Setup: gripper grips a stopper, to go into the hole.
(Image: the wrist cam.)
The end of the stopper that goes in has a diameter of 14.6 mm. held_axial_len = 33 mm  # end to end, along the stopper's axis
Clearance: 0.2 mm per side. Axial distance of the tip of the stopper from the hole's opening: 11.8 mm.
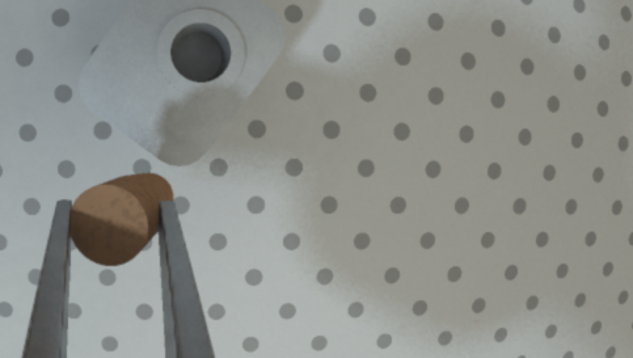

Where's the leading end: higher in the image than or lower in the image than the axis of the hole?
lower
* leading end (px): (150, 196)
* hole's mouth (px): (200, 52)
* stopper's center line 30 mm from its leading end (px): (112, 222)
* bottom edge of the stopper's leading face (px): (149, 220)
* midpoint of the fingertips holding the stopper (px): (115, 208)
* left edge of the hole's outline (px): (170, 51)
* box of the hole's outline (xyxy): [170, 22, 231, 82]
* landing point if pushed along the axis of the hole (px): (152, 187)
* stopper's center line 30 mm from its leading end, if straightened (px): (143, 226)
